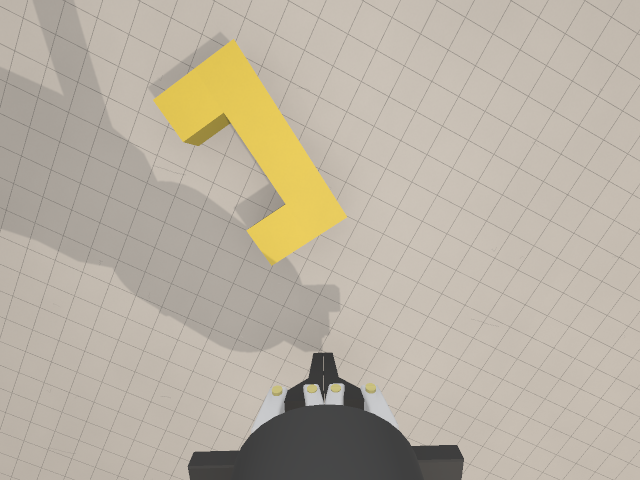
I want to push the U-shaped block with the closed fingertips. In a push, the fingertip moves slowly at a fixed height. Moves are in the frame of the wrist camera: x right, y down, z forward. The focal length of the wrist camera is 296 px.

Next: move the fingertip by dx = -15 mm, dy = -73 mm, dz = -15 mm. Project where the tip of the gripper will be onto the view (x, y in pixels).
(291, 223)

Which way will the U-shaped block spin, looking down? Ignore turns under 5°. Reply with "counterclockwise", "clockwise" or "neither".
neither
